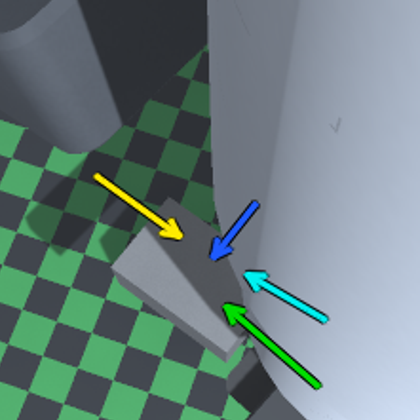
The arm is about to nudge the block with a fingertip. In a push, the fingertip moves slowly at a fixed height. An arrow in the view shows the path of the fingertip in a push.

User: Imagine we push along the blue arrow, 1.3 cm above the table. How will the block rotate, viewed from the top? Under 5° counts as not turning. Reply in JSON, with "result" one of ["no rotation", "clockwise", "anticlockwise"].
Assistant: {"result": "no rotation"}
